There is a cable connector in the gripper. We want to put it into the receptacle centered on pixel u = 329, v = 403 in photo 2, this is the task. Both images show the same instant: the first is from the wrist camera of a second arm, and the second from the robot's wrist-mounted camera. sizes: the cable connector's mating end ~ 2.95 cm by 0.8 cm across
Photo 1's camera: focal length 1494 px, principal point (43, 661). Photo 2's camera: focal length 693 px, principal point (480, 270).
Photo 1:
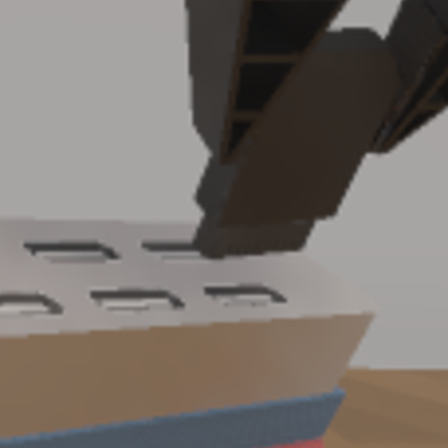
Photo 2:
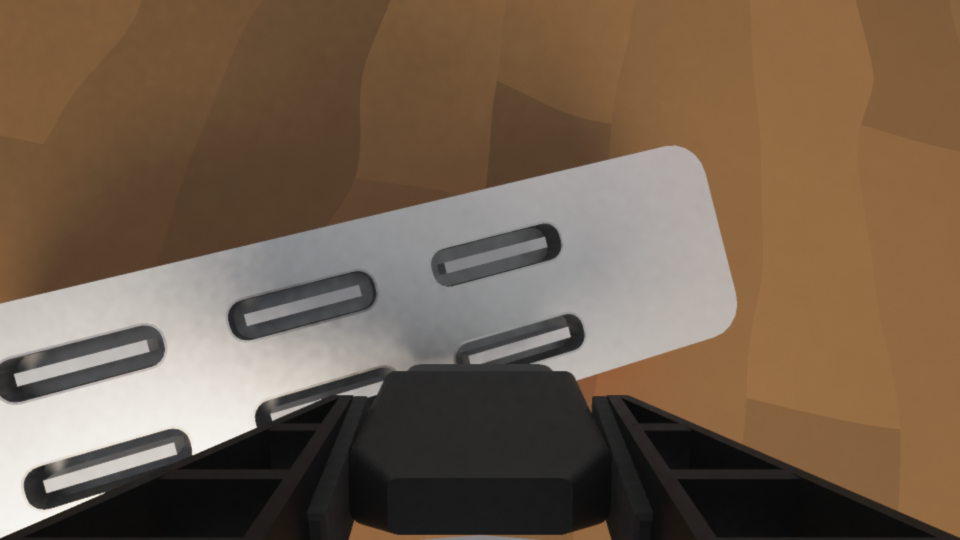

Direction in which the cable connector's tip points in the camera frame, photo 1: [-0.26, 0.60, 0.75]
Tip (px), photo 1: (248, 244)
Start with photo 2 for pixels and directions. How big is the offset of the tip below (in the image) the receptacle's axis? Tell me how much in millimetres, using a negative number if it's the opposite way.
-4.9
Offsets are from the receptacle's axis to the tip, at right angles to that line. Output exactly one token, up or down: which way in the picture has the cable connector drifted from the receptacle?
up
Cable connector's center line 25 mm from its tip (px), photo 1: (291, 148)
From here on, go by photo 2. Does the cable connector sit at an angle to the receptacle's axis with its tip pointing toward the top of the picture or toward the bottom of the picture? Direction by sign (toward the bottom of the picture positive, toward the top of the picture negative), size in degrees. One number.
-10.3
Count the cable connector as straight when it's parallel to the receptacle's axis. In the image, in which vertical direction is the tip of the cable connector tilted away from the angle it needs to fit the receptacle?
Up
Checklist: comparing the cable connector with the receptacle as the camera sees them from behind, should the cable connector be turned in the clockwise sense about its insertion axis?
No
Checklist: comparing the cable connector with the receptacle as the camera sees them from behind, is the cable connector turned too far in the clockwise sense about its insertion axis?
Yes
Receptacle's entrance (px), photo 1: (138, 299)
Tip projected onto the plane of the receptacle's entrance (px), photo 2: (464, 375)
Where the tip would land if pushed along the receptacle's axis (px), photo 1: (220, 302)
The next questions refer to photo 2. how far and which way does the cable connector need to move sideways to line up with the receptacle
28.2 mm left
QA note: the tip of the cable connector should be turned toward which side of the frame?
Left
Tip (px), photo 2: (479, 383)
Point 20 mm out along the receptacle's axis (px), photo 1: (176, 214)
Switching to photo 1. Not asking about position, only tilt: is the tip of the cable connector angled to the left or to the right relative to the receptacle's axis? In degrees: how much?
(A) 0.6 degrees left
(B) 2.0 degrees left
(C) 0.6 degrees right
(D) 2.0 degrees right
D
